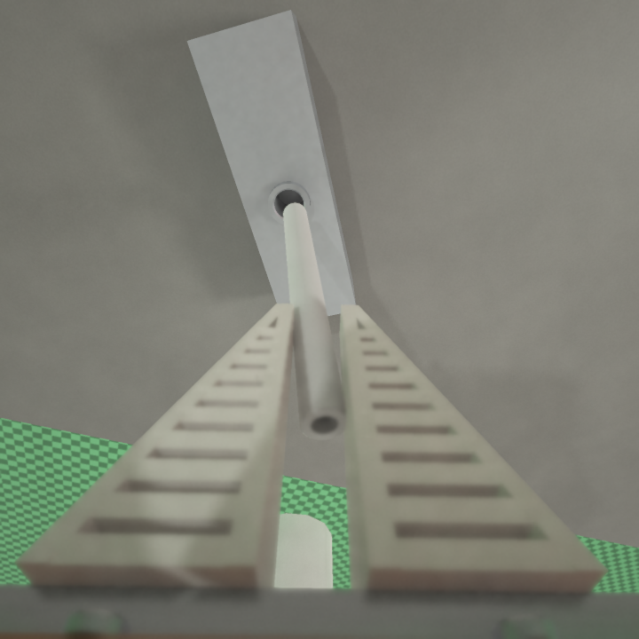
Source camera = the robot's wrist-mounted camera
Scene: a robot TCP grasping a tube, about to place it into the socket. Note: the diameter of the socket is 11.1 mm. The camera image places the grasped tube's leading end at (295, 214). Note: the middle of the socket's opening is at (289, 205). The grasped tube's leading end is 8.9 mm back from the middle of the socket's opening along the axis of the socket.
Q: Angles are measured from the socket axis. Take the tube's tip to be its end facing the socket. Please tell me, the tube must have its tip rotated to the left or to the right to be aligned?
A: To the right.

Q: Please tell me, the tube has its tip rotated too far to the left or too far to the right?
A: Too far to the left.

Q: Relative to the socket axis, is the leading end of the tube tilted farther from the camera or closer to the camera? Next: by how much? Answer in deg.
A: Closer, 1 deg

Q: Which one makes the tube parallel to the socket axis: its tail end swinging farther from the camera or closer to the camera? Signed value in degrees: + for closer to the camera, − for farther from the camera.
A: 1
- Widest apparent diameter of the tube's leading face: 23 px
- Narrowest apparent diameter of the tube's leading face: 22 px
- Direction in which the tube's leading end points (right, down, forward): [-0.10, -0.59, 0.80]
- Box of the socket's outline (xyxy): [274, 190, 303, 219]
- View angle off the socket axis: 18 deg

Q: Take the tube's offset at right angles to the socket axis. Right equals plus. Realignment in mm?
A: -2.7 mm

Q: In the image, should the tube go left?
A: Yes
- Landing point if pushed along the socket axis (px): (296, 206)
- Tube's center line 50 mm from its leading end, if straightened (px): (284, 280)
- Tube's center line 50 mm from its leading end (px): (305, 288)
